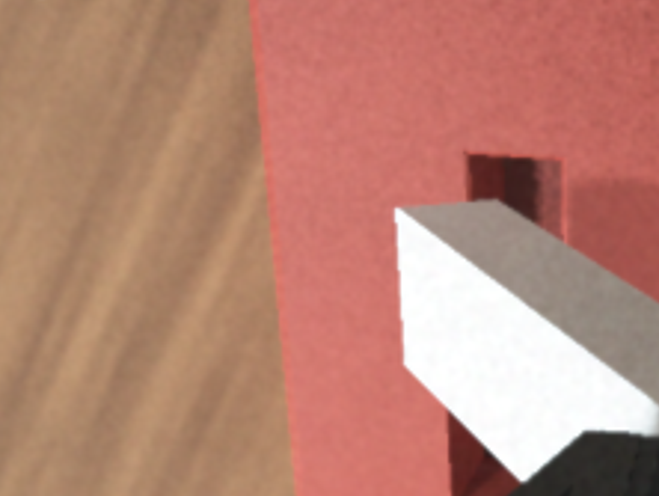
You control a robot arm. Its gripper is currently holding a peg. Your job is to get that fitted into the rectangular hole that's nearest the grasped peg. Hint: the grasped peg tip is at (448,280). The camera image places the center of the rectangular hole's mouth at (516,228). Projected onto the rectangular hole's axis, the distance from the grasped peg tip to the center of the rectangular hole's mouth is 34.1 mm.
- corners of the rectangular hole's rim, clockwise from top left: (467,154), (561,161), (563,298), (473,292)
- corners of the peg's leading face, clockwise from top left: (402,213), (485,206), (490,342), (411,353)
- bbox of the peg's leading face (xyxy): [402, 206, 490, 353]
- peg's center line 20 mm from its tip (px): (514,333)
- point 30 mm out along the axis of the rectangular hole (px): (457,299)
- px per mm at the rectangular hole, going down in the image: 7.4
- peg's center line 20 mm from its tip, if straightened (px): (394,341)
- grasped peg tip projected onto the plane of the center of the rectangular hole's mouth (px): (516,201)

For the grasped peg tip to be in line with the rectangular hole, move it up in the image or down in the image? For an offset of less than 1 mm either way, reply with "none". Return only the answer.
down

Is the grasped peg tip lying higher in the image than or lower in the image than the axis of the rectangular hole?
higher
